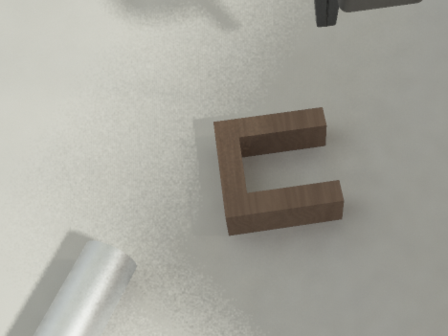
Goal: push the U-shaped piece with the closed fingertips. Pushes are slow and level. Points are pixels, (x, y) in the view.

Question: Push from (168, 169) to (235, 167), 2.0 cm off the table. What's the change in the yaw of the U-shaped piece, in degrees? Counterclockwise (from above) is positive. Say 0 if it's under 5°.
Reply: 0
